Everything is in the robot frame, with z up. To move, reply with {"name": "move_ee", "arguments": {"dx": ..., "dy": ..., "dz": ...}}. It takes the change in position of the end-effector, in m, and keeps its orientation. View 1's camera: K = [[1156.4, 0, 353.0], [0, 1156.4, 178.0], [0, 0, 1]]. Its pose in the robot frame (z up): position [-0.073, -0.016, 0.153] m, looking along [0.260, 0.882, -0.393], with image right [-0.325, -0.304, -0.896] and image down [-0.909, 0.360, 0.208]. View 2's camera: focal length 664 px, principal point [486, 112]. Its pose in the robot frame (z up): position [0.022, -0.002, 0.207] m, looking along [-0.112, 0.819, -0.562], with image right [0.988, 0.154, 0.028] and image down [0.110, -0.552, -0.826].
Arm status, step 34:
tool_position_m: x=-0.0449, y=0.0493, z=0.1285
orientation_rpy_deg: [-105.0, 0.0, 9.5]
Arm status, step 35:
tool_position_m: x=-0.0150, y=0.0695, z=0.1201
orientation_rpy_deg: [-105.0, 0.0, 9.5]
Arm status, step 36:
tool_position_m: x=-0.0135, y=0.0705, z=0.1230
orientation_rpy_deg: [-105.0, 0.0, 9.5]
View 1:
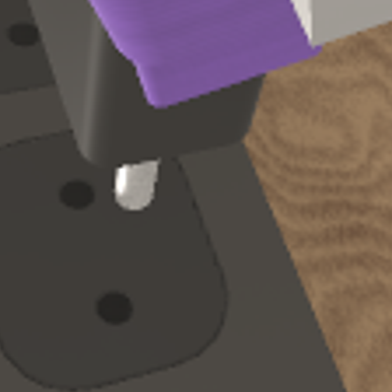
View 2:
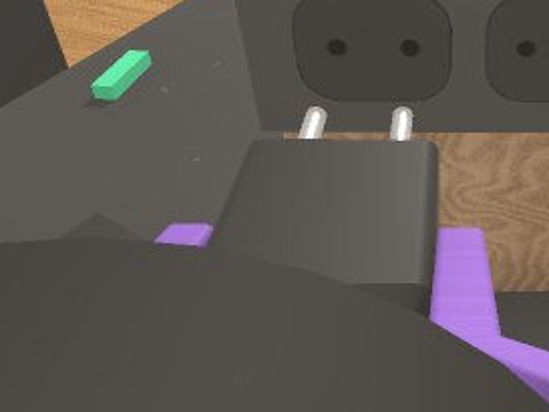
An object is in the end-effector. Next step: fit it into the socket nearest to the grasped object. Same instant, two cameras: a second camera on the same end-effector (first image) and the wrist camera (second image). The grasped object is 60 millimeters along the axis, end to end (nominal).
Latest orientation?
[-105.0, 0.0, 9.5]
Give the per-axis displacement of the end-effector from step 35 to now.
x=0.0015, y=0.0010, z=0.0029
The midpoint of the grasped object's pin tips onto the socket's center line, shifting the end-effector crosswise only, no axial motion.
{"name": "move_ee", "arguments": {"dx": -0.0001, "dy": 0.0000, "dz": 0.0001}}
